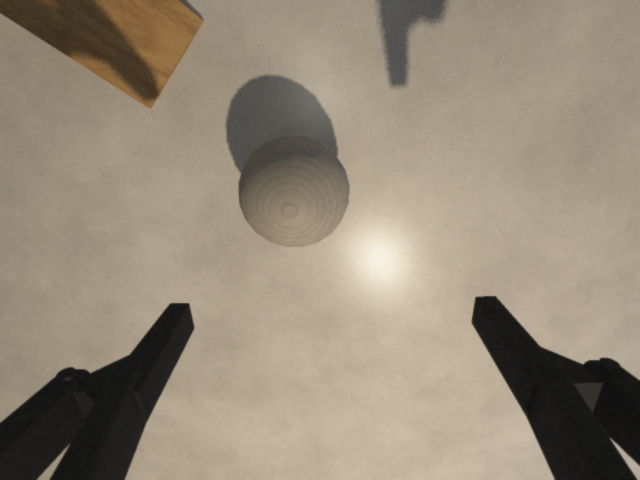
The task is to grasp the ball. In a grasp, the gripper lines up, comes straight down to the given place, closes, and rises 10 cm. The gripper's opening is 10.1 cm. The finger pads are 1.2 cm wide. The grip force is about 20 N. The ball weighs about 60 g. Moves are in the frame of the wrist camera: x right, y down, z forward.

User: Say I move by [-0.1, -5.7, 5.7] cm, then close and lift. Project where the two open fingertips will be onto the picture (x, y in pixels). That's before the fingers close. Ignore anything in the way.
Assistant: [228, 183] and [426, 177]

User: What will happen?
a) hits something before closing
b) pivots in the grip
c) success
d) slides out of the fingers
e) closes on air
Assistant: c
